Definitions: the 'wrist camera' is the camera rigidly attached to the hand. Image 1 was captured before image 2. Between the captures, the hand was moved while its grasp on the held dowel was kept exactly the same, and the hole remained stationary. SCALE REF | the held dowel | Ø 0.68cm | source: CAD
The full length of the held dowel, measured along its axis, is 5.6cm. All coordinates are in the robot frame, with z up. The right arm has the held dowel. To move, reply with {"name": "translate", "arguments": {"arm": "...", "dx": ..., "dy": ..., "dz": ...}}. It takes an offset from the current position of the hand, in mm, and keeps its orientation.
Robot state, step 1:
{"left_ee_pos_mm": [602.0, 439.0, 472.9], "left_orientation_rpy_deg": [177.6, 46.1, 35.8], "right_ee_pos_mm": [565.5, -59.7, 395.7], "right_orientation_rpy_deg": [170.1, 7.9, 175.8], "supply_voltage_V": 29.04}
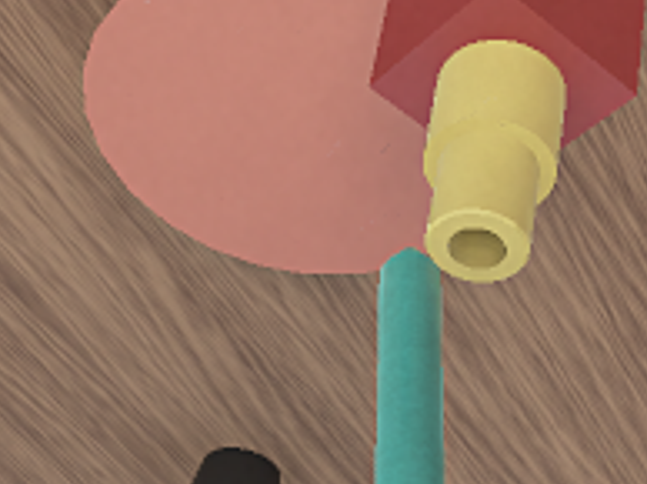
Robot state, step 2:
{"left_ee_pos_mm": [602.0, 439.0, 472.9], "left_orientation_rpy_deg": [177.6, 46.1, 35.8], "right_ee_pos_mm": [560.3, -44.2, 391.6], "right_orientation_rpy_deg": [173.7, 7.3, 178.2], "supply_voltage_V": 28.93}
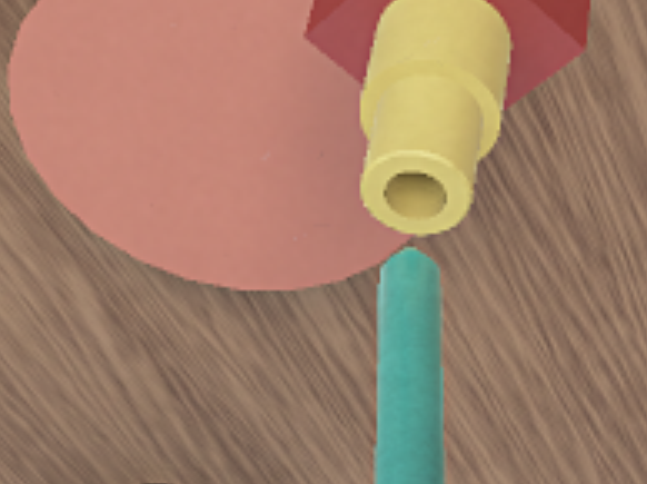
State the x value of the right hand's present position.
560.3

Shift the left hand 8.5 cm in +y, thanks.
{"name": "translate", "arguments": {"arm": "left", "dx": 0.0, "dy": 85.0, "dz": 0.0}}
